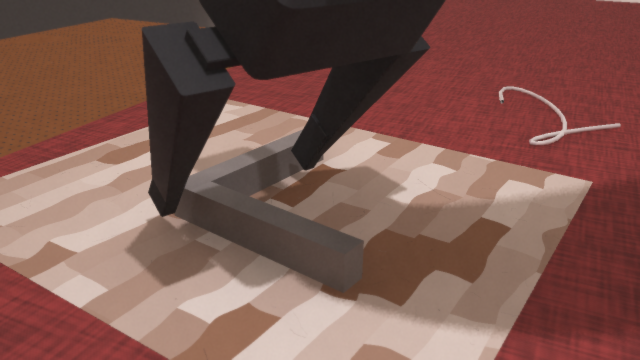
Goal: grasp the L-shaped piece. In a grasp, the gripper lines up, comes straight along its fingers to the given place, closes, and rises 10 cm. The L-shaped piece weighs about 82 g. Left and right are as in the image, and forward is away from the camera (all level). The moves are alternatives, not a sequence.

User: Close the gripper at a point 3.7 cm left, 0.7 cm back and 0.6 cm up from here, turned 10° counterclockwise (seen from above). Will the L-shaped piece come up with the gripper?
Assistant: No

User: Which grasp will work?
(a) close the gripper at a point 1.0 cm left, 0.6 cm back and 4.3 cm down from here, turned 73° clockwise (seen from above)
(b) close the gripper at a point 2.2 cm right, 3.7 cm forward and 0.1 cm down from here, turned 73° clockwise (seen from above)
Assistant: (b)

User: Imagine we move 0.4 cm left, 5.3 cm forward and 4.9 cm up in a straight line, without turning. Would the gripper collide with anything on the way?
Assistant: No

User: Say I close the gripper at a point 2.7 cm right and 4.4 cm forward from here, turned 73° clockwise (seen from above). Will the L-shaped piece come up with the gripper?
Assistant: Yes

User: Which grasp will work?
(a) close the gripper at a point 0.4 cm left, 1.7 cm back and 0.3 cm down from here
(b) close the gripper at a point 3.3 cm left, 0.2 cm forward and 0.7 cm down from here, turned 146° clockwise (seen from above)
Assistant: (a)

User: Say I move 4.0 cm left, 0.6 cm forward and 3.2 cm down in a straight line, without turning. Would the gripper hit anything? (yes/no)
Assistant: yes

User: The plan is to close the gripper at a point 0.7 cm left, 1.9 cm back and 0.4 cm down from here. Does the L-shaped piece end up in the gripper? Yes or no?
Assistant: Yes

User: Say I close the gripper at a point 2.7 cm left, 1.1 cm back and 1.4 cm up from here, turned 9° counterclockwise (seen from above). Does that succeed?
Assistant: No.

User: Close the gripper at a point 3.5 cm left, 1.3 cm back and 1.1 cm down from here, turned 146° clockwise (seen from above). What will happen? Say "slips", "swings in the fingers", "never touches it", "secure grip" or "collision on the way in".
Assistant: slips

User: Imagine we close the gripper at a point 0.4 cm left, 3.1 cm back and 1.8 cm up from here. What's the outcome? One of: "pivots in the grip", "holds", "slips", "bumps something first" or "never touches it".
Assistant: never touches it

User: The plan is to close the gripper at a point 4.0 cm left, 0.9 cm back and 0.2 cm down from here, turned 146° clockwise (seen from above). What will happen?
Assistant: A finger catches its edge, and pushes it aside.
